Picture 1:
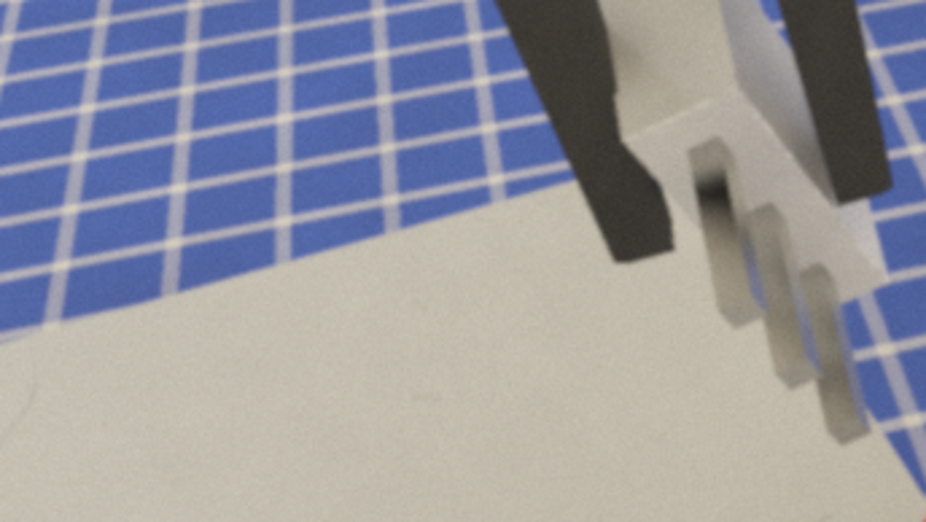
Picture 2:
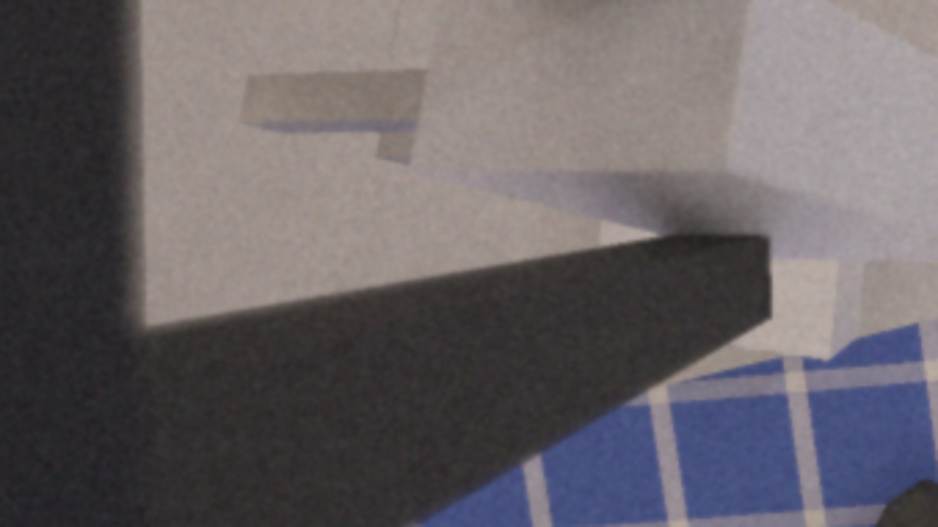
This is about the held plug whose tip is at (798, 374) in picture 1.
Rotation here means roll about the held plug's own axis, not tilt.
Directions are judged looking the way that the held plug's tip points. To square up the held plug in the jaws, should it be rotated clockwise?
No
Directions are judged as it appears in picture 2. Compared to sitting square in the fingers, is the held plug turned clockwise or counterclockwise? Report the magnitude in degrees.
Clockwise, 14 degrees
